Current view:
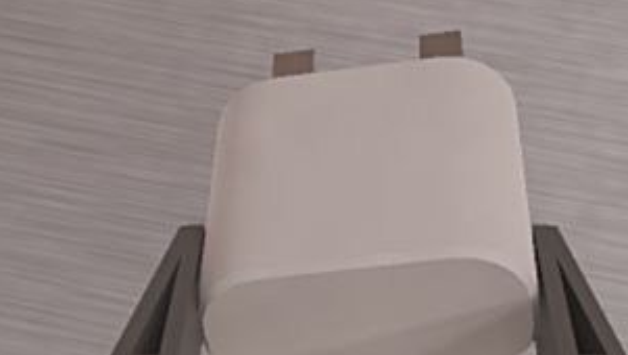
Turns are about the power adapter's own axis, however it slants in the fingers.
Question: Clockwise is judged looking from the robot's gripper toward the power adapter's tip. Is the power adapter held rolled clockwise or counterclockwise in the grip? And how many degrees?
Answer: Counterclockwise, 9°

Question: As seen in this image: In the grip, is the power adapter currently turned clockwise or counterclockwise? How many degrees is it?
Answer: Counterclockwise, 9°
